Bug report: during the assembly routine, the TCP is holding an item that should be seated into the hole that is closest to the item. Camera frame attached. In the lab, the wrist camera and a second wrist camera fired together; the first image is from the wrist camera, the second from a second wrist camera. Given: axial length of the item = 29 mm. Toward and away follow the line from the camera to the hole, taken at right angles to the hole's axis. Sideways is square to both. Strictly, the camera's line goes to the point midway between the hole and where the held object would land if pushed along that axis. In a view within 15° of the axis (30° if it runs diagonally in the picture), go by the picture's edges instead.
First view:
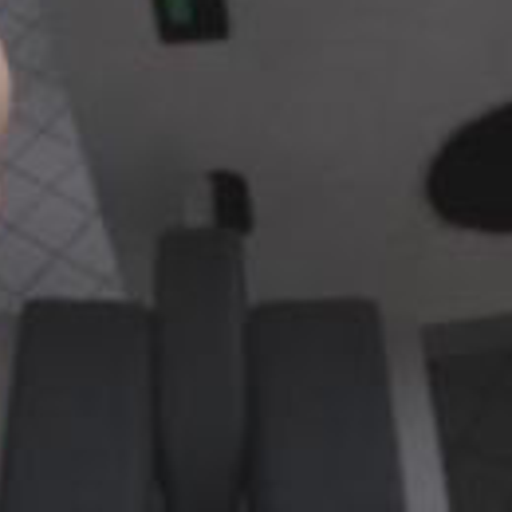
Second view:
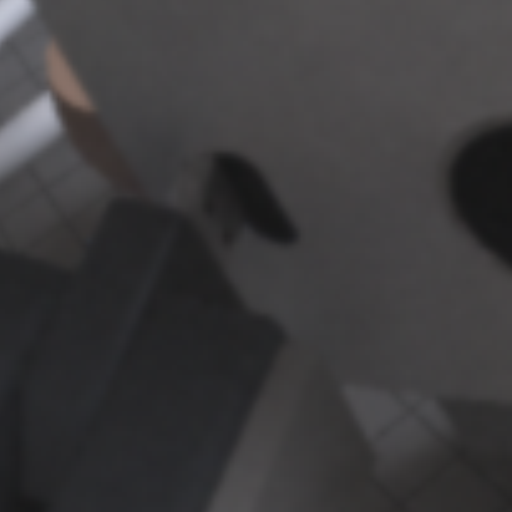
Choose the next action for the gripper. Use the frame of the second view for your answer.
Swing the item's back end 3° left and 3° closer to the camera, pivoting on its tip. Roll it 7° counterclockwise, as seen from its back end. Shift the item 2.7 mm right. Then slide it straight in.
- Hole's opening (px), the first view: [224, 206]
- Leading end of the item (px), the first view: [197, 199]
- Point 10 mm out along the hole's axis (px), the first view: [227, 304]
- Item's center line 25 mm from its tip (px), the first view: [201, 478]
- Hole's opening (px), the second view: [254, 199]
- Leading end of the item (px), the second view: [219, 184]
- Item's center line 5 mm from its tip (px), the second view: [195, 238]
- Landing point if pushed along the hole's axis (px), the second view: [221, 180]
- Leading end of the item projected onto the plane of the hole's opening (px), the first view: [197, 195]

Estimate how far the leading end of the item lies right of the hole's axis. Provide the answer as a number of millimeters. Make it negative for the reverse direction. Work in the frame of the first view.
-2.2
